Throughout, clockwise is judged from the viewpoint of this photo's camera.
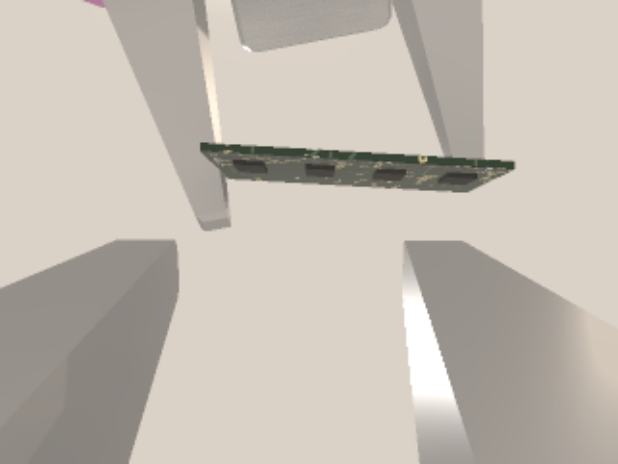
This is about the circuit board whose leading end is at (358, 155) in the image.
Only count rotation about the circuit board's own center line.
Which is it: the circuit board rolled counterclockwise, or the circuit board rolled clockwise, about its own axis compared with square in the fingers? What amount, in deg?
clockwise, 14.4°
